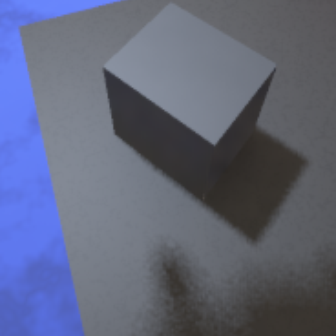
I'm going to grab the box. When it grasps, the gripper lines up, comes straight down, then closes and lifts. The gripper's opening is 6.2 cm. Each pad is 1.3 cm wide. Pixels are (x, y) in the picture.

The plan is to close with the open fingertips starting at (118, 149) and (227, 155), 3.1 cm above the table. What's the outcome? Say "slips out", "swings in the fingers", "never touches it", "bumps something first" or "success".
bumps something first
